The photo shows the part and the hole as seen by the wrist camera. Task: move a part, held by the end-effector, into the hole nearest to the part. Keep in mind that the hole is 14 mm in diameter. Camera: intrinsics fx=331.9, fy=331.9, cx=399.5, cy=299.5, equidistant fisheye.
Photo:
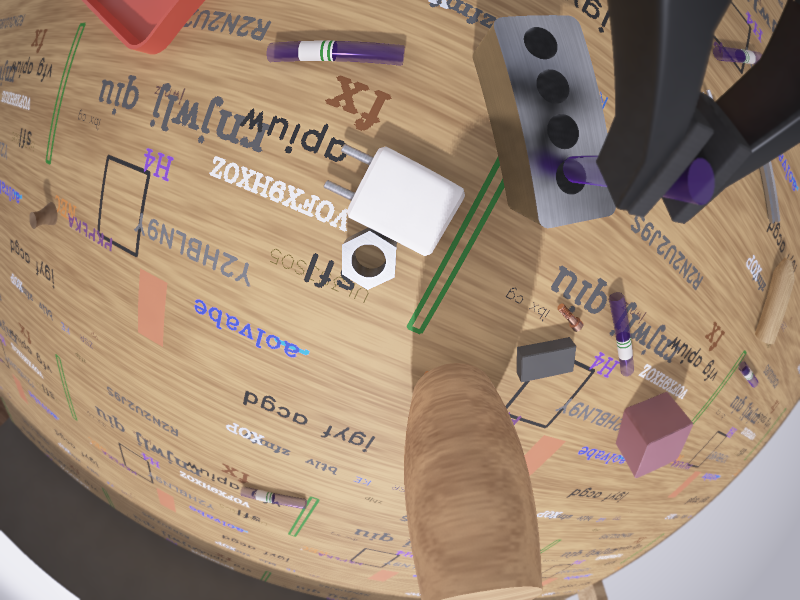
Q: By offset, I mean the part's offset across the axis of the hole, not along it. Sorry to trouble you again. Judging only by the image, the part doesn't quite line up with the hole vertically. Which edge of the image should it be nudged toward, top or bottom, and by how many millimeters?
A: Bottom, 3.2 mm
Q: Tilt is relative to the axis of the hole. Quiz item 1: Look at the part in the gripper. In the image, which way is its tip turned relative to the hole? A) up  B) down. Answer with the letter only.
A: B
